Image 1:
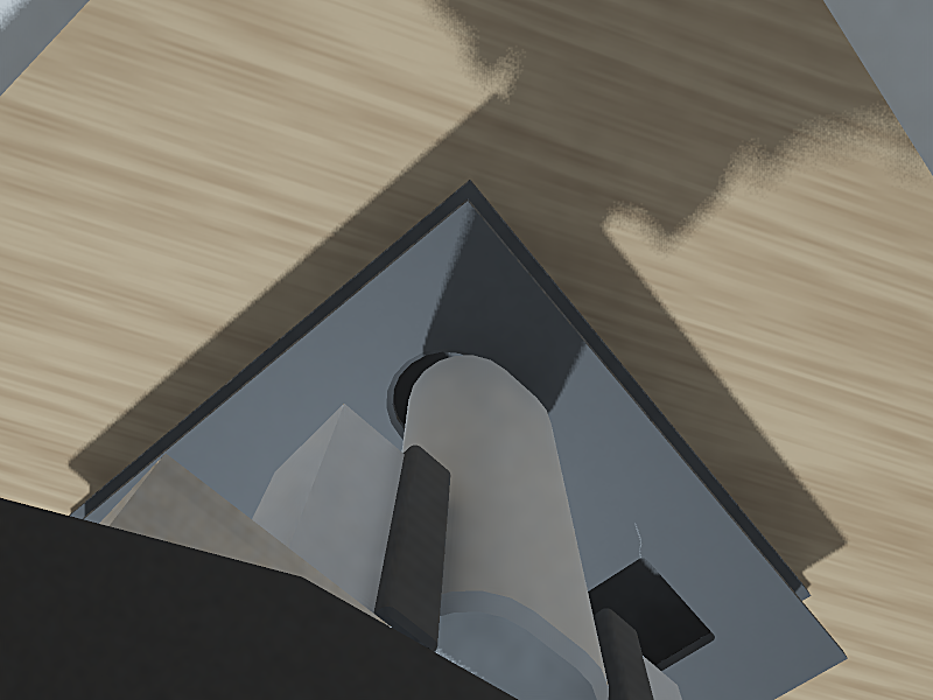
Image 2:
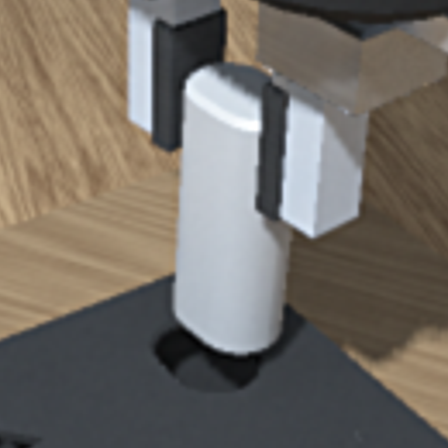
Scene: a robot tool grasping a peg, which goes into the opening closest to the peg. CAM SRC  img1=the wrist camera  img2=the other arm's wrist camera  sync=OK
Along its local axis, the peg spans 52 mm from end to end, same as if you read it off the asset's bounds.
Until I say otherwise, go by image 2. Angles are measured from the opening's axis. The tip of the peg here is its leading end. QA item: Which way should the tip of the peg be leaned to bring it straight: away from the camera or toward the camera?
The tip should be leaned 2.0° toward the camera.
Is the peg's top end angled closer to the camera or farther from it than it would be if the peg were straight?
It's angled closer to the camera.
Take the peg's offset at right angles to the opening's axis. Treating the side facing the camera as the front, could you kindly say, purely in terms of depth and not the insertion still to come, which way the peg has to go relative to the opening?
Toward the front
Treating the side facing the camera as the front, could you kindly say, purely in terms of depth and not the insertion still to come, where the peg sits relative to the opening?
Behind it
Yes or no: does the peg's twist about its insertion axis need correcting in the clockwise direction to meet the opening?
Yes
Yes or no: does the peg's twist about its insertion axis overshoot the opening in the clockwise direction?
No
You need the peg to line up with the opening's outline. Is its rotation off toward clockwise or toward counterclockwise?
It's off toward counterclockwise.
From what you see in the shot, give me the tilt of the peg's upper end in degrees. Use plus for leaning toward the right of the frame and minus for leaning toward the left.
1.5°
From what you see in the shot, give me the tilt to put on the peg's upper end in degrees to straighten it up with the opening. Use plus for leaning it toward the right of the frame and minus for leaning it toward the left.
-1.5°
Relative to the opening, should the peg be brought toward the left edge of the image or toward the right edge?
It should be brought toward the left edge.
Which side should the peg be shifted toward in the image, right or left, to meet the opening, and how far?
Left, 4 mm
